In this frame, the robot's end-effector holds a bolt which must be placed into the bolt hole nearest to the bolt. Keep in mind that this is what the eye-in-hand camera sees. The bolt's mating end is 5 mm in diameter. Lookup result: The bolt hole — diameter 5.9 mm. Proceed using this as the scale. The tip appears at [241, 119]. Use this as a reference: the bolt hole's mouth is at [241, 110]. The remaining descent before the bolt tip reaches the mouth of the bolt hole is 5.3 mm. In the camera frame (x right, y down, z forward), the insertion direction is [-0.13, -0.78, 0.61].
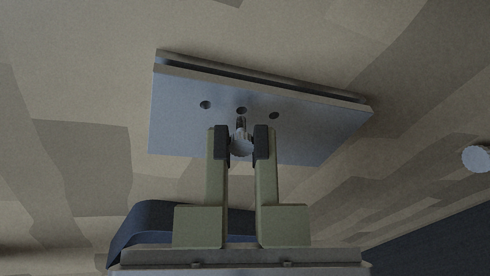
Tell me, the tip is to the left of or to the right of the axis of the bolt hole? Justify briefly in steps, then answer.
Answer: Tip at [241, 119], bolt hole at [241, 110]
Gap along the axis ≈ 5.3 mm
Pushed straight in, it lands at [239, 111]
Its miss has a component of 2.0 px left
Scale that way ≈ 1.89 px/mm
Offset = 2.0 / 1.89 = 1.1 mm
=> Left
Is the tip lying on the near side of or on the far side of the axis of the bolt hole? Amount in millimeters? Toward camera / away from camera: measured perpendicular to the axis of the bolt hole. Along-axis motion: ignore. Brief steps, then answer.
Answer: Tip at [241, 119], bolt hole at [241, 110]
Gap along the axis ≈ 5.3 mm
Pushed straight in, it lands at [239, 111]
Its miss has a component of 0.9 px to the far side
Scale that way ≈ 1.32 px/mm
Offset = 0.9 / 1.32 = 0.7 mm
=> Far side, 0.7 mm
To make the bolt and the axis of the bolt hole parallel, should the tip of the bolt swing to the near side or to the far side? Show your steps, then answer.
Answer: Tip at [241, 119]
20 mm back along its center line: [241, 146]
If it were straight, that would be at [246, 150]
The difference has a component of 4.2 px to the near side
At about 1.25 px/mm, that's 4.2 / 1.25 = 3.4 mm
Its rear end leans asin(3.4 / 20) = 10° that way, so its tip points to the far side
=> Near side
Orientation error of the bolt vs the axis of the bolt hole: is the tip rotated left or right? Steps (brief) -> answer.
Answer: Tip at [241, 119]
20 mm back along its center line: [241, 146]
If it were straight, that would be at [246, 150]
The difference has a component of 4.4 px left
At about 2.17 px/mm, that's 4.4 / 2.17 = 2.0 mm
Its rear end leans asin(2.0 / 20) = 6° that way, so its tip points right
=> Right
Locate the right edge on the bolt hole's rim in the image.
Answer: [247, 109]
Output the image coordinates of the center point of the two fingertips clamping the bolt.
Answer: [241, 133]
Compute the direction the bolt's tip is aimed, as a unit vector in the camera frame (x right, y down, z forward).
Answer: [-0.01, -0.68, 0.73]
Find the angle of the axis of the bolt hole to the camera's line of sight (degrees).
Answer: 46°
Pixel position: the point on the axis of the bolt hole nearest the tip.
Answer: [242, 117]
